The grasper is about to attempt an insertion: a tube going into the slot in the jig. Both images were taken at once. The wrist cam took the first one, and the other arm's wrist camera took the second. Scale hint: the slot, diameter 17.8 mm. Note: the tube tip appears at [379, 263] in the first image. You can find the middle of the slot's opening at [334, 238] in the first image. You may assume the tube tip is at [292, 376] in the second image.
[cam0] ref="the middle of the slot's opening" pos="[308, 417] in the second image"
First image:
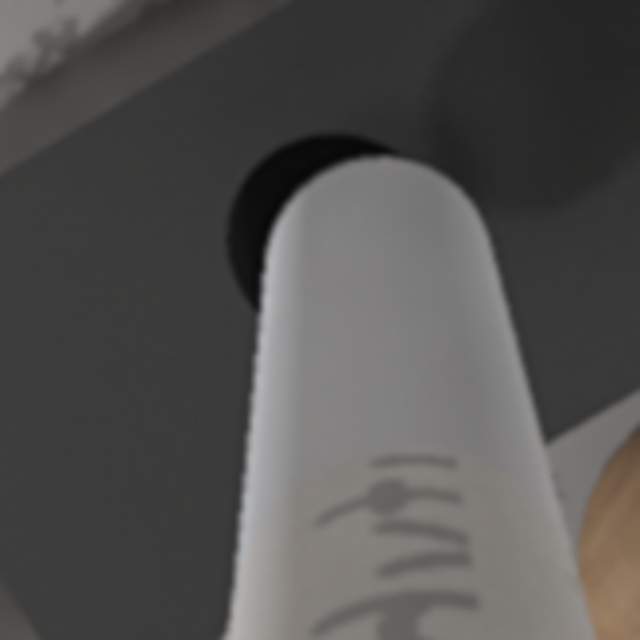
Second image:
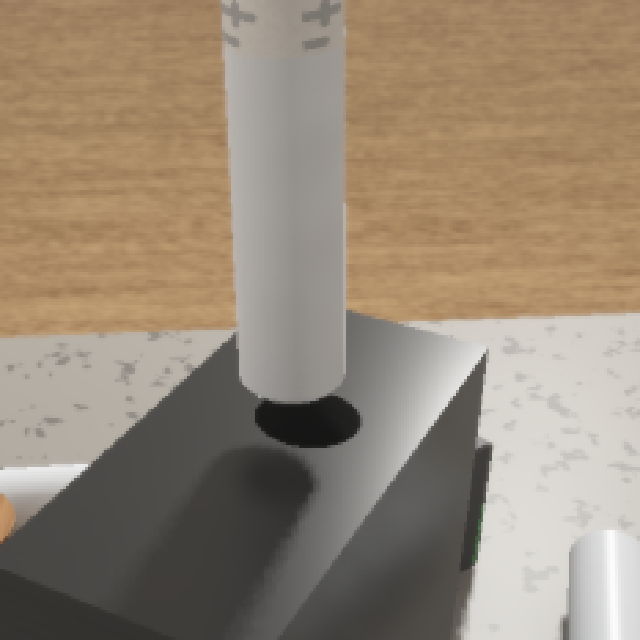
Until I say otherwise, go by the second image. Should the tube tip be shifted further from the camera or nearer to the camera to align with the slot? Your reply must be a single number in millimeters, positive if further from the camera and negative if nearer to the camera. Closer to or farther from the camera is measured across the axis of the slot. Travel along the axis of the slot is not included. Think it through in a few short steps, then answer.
The second image: tip at [292, 376], slot at [308, 417]
The first image: tip at [379, 263], slot at [334, 238]
Let g be the gap along the axis, d the offset away from the second image's camera, and s the offset to the right in the second image
s ≈ -2.9 mm
In the second image it looks 6.4 mm out along the axis: 0.84 g + 0.54 d = 6.4
In the first image it looks 1.0 mm out along the axis: 0.29 g + 0.89 d - 0.35 s = 1.0
Solving: g = 9.7 mm, d = -3.2 mm
Answer: 3.2
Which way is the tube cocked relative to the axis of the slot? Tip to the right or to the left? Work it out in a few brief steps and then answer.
Tip at [292, 376]
50 mm back along its center line: [285, 83]
If it were straight, that would be at [308, 79]
The difference has a component of 22.8 px to the left
At about 6.97 px/mm, that's 22.8 / 6.97 = 3.3 mm
Its back end leans asin(3.3 / 50) = 4° that way, so its tip points to the right
Answer: right
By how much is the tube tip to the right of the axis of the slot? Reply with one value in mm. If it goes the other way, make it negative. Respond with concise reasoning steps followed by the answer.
Tip at [292, 376], slot at [308, 417]
Gap along the axis ≈ 9.6 mm
Pushed straight in, it lands at [289, 427]
Its miss has a component of 17.7 px to the left
Scale that way ≈ 6.06 px/mm
Offset = 17.7 / 6.06 = 2.9 mm
Answer: -2.9
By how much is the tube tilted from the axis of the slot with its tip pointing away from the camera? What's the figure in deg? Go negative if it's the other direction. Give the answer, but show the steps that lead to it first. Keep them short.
Tip at [292, 376]
50 mm back along its center line: [285, 83]
If it were straight, that would be at [308, 79]
The difference has a component of 4.2 px nearer to the camera
At about 2.19 px/mm, that's 4.2 / 2.19 = 1.9 mm
Its back end leans asin(1.9 / 50) = 2° that way, so its tip points further from the camera
Answer: 2
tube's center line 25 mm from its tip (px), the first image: [389, 381]
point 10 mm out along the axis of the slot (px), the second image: [311, 366]
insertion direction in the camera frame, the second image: [-0.01, 0.90, 0.44]
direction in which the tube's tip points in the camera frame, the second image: [0.06, 0.88, 0.47]
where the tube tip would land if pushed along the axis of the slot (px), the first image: [385, 228]
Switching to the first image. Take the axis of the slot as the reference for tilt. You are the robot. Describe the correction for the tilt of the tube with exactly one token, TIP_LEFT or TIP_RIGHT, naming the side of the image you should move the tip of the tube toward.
TIP_RIGHT
